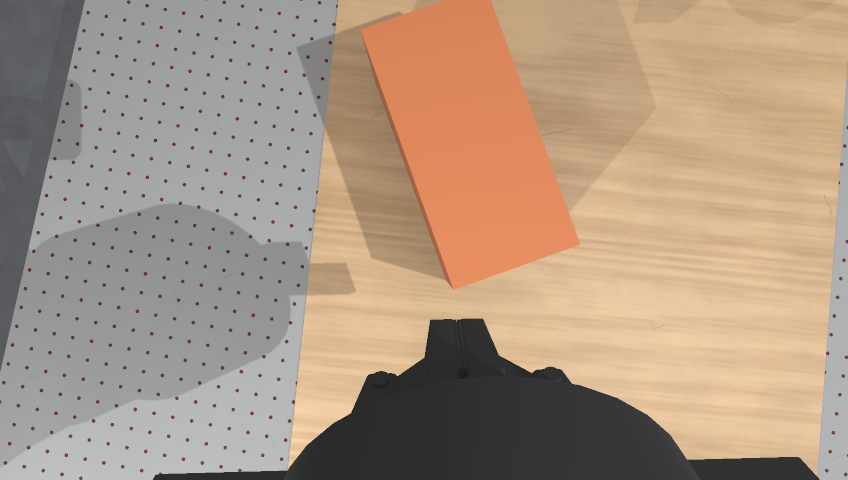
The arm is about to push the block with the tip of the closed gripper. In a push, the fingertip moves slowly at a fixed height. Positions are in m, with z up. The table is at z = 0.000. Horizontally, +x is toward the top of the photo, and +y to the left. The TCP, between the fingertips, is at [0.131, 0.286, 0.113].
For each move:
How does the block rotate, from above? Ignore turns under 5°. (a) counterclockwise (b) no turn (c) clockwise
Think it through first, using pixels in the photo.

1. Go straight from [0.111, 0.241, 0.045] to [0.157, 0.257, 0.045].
Center of mass: [463, 152]
Path: [538, 345] to [503, 249]
The line of the push goes through the center of mass.
That leaves almost no lever to turn it.
Answer: b
